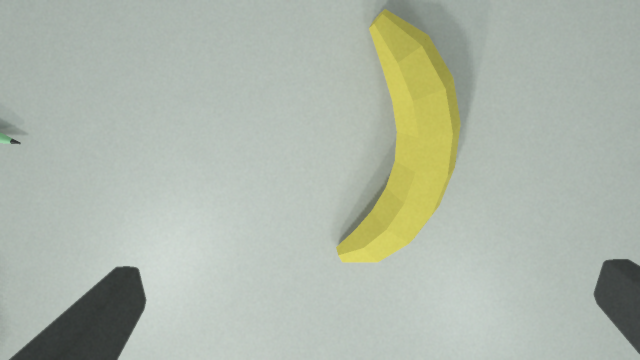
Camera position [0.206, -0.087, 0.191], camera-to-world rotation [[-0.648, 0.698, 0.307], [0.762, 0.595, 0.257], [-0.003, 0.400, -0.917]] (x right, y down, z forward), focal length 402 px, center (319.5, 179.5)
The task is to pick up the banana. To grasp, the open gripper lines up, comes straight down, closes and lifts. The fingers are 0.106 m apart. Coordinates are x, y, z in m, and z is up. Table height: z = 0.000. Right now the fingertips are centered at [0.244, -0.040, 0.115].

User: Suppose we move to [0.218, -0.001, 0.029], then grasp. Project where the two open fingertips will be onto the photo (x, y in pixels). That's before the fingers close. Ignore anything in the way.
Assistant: [330, 169] and [576, 165]

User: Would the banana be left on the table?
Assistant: Yes
